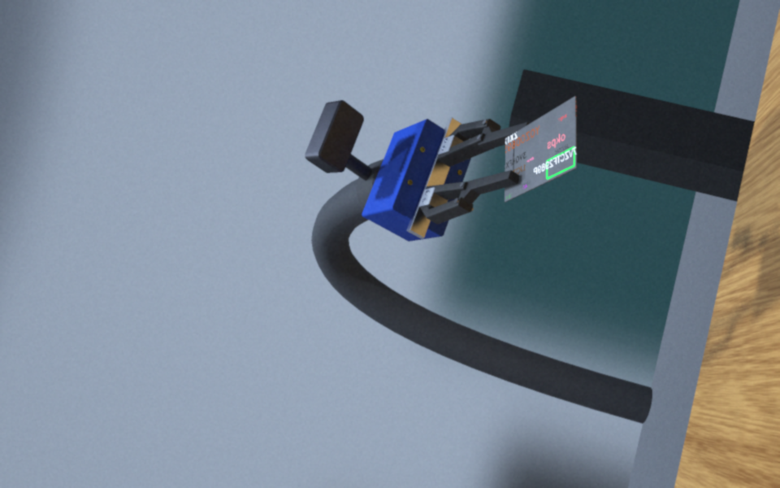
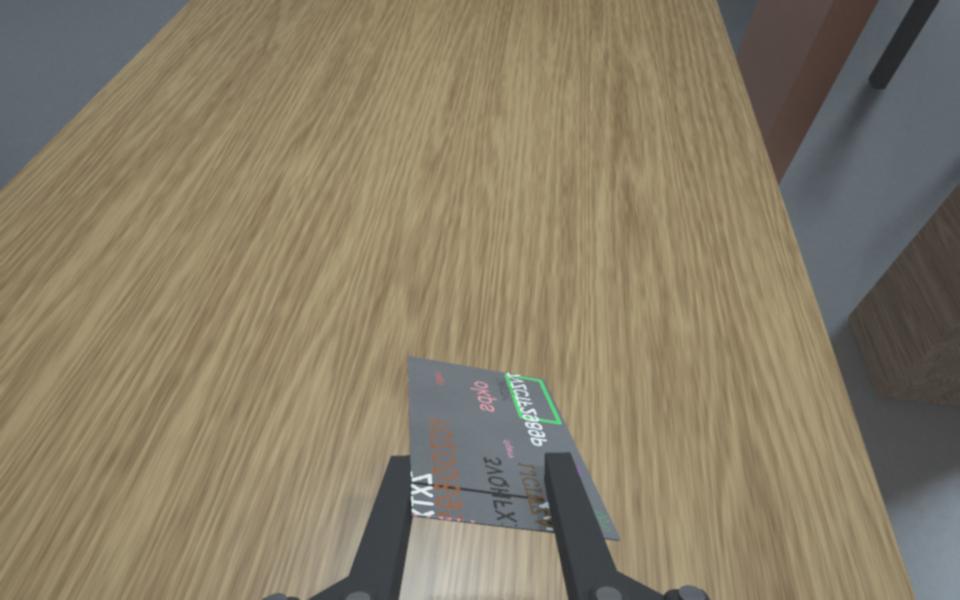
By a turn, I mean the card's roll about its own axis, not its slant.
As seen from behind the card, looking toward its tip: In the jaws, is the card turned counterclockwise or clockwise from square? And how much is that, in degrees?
Clockwise, 15 deg
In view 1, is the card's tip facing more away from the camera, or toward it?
Toward
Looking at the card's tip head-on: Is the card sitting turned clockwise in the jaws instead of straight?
No
